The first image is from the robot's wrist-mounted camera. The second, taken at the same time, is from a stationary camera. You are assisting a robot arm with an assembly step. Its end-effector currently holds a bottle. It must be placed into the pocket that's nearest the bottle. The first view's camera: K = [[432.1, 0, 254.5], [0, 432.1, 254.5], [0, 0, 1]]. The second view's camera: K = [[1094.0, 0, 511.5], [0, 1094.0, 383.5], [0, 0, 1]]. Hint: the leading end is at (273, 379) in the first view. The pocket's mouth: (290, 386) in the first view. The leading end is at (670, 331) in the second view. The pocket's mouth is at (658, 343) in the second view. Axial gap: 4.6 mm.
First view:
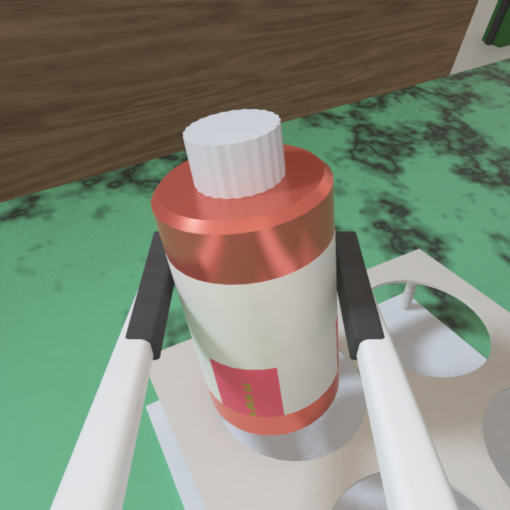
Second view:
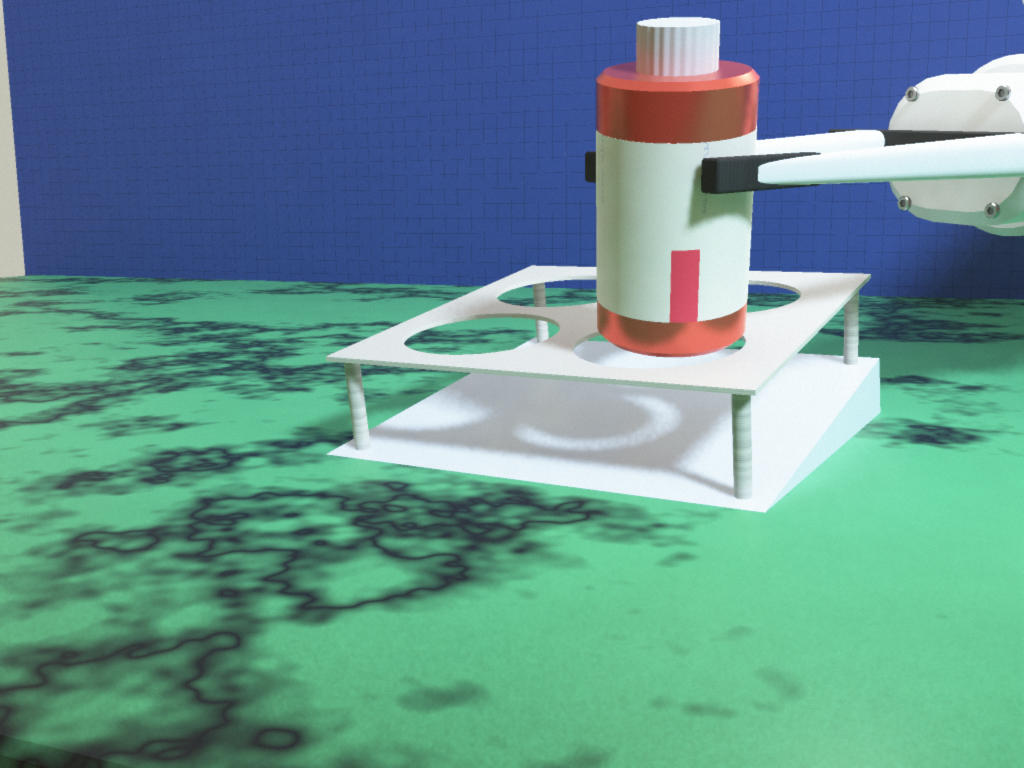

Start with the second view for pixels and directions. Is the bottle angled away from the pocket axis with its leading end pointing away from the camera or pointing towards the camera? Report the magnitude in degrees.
7.0 deg away
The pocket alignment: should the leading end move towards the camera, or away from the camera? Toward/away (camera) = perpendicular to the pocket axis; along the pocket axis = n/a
away
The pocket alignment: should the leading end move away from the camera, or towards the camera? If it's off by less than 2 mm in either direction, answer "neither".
away
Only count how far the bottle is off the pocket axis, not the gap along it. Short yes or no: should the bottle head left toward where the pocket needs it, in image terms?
Yes
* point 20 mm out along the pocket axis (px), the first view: (293, 347)
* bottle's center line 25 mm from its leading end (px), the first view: (265, 325)
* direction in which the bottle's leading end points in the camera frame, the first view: [0.13, 0.80, 0.58]
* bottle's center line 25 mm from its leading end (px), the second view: (672, 249)
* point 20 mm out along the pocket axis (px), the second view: (655, 277)
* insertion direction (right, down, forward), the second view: [0.08, 0.95, 0.29]
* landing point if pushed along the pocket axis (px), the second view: (671, 346)
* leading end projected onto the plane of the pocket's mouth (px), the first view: (273, 387)
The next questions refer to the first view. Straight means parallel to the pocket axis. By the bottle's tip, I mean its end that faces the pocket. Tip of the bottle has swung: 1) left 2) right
2
